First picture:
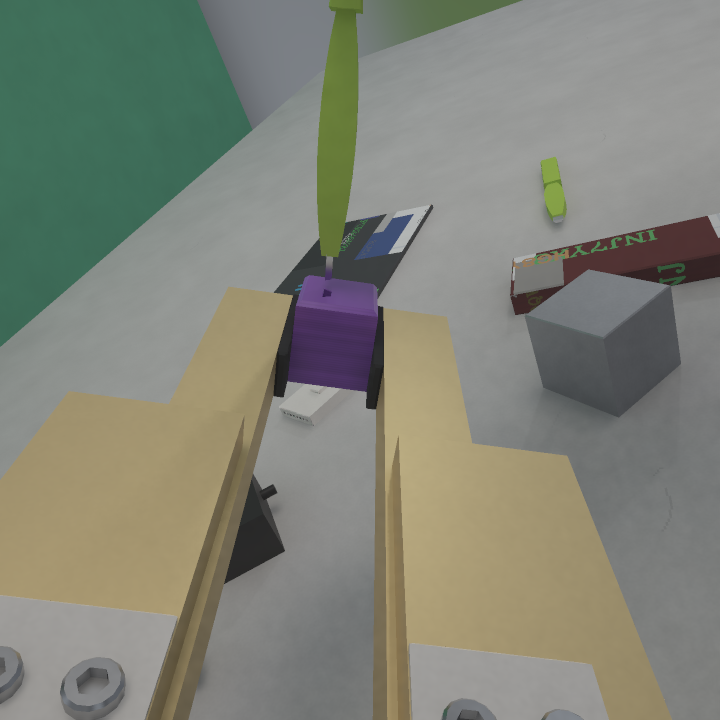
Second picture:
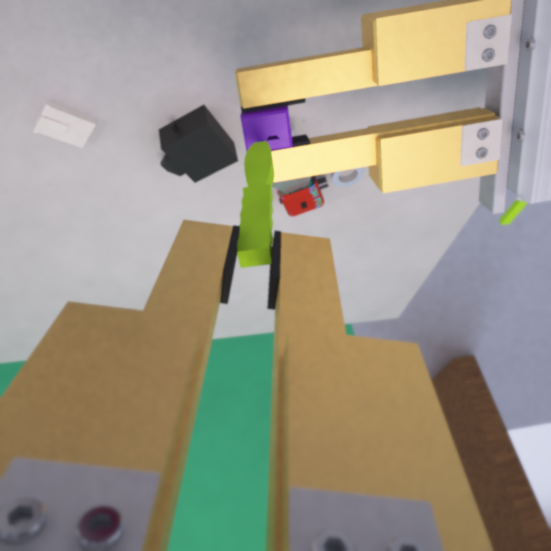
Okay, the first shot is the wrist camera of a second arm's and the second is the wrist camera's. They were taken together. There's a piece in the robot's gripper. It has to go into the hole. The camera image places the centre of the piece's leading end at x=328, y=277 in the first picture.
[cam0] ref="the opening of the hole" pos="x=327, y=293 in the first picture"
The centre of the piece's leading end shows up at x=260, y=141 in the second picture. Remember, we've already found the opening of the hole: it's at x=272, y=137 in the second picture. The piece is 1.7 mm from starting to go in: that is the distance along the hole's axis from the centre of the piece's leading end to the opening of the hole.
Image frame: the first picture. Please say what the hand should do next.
Tilt the piece's tail end 3.3 deg right, pivoting on its tip. Shift the piece 5 mm toward the camera. Then push it straight in.
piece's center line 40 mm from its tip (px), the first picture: x=343, y=52
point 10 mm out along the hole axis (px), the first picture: x=333, y=241
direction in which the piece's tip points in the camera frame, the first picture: [-0.08, 0.92, 0.39]
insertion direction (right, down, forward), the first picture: [-0.14, 0.91, 0.38]
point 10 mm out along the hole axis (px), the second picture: x=272, y=145
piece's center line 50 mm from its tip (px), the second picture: x=257, y=198
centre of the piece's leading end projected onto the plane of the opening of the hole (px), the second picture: x=261, y=139
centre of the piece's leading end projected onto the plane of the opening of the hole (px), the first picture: x=327, y=285
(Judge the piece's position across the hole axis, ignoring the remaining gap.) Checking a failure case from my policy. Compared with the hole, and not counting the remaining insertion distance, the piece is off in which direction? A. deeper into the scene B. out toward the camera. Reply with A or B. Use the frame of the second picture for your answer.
A
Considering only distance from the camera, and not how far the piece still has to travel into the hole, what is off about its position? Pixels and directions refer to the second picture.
It is too far from the camera
